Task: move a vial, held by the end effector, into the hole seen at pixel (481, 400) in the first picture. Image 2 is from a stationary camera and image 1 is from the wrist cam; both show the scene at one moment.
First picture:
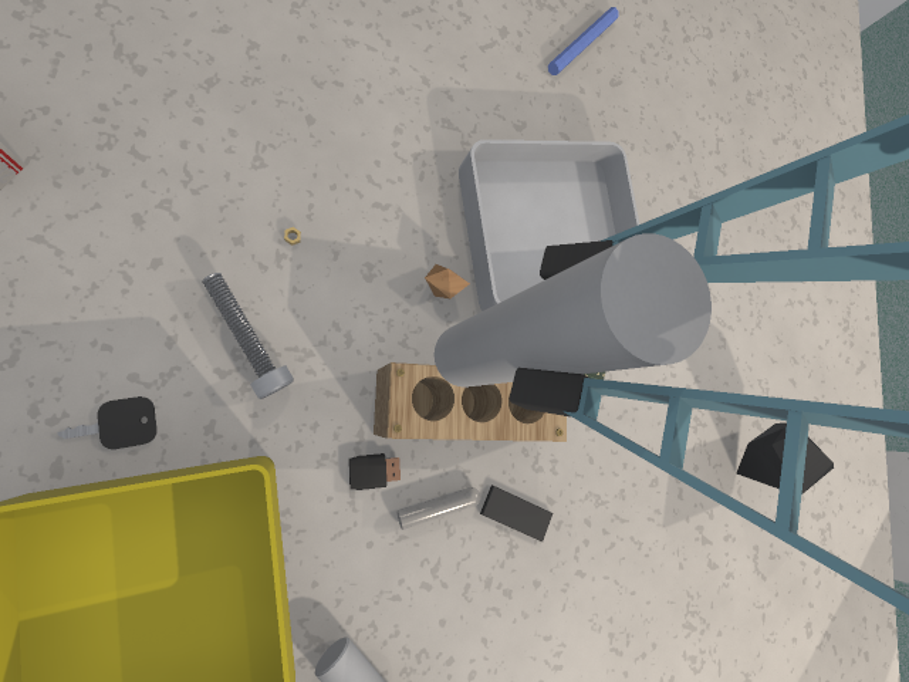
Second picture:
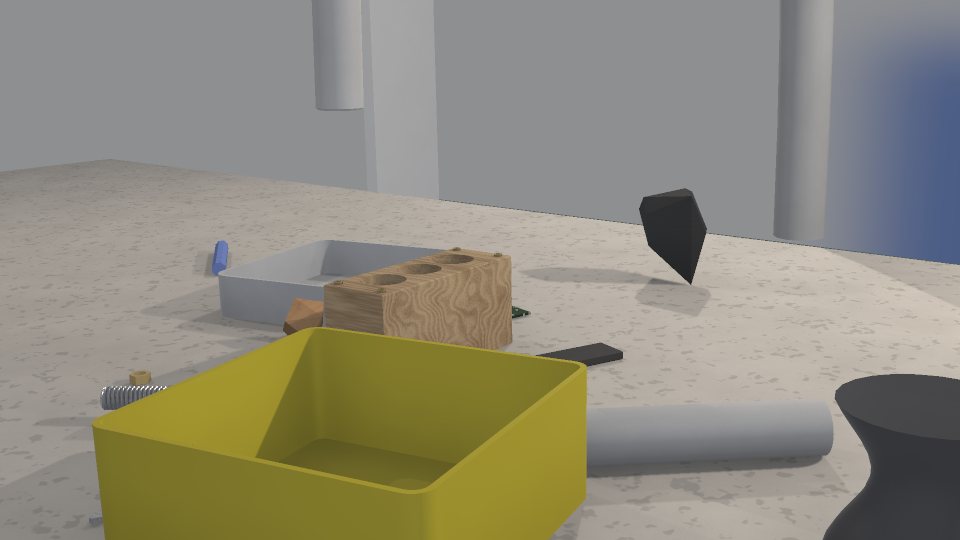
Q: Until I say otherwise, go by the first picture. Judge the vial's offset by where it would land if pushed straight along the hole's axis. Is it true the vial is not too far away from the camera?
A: Yes

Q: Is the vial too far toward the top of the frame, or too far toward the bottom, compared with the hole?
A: Too far toward the top

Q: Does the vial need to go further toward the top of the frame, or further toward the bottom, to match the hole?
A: Further toward the bottom
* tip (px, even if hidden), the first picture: (463, 355)
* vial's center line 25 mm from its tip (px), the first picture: (487, 348)
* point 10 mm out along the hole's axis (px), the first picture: (488, 400)
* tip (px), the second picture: (339, 109)
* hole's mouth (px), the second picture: (418, 269)
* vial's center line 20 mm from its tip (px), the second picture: (338, 69)
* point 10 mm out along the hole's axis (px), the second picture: (418, 251)
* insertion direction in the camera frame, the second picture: [0.02, 0.97, 0.23]
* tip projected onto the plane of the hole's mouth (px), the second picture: (348, 281)
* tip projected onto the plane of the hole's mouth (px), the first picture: (413, 373)

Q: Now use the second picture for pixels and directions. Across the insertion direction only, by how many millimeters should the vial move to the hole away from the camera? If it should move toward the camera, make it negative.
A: +21.0 mm

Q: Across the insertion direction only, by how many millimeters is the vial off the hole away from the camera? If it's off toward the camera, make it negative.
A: -21.0 mm
